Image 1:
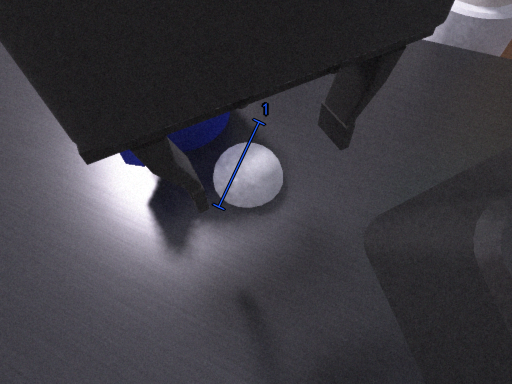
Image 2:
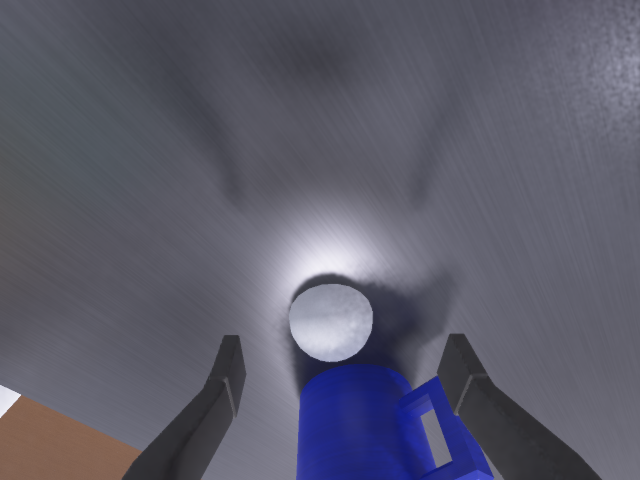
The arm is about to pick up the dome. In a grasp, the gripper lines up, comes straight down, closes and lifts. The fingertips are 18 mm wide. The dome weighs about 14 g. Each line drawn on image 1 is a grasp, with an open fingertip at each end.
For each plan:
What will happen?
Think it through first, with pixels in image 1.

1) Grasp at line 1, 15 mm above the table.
Open fingertips: (218, 206) and (259, 121)
Way in: clear.
The fingers overlap it by 8 mm from their tips.
They meet a corner or a slope.
That's too steep for friction to hold.
Answer: It slips out of the fingers as they lift.
